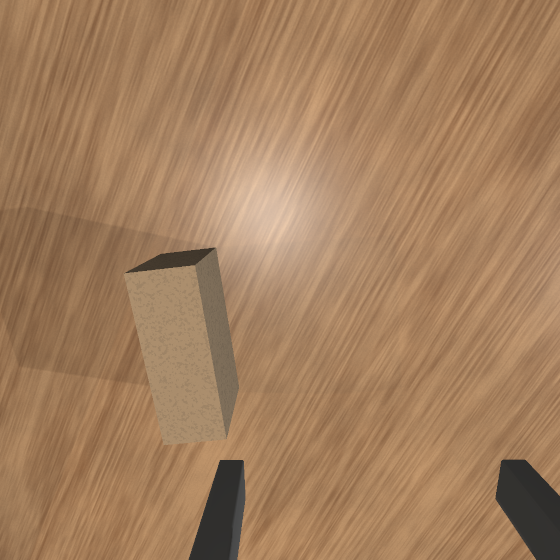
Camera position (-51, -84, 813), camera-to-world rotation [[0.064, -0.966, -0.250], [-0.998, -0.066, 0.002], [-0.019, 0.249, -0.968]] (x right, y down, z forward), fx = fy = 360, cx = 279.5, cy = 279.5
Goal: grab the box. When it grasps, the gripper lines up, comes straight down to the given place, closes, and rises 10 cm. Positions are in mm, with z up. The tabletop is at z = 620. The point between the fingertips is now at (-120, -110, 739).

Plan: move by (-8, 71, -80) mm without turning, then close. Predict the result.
It's held firmly, and lifts cleanly.

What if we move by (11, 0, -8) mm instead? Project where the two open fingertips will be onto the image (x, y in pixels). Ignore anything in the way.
(249, 421) and (489, 421)
